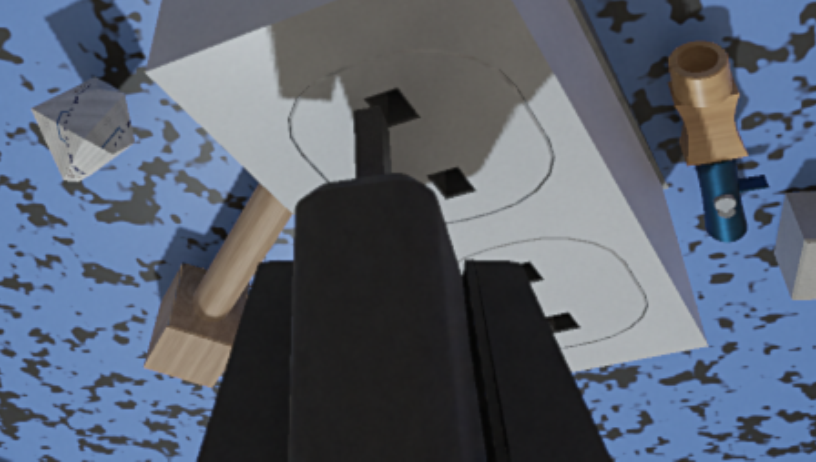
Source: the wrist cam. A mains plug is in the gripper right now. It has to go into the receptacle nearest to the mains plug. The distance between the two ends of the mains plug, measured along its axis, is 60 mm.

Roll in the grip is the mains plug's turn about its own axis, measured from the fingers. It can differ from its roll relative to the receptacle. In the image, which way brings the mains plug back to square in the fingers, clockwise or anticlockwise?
clockwise
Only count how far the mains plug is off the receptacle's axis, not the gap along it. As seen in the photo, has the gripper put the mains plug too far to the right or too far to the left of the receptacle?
It has put it too far to the left.
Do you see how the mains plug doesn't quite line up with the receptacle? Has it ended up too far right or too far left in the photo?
It's ended up too far left.
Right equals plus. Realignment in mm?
5.8 mm
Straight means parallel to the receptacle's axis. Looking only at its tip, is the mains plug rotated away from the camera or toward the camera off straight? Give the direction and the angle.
Toward the camera, 3°
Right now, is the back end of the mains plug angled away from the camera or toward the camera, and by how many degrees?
Away from the camera, 3 degrees
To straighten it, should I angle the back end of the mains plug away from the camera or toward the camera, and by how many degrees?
Toward the camera, 3 degrees
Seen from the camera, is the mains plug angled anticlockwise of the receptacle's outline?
No
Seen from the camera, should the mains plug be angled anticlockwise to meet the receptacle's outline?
Yes
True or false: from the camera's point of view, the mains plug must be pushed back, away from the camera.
True
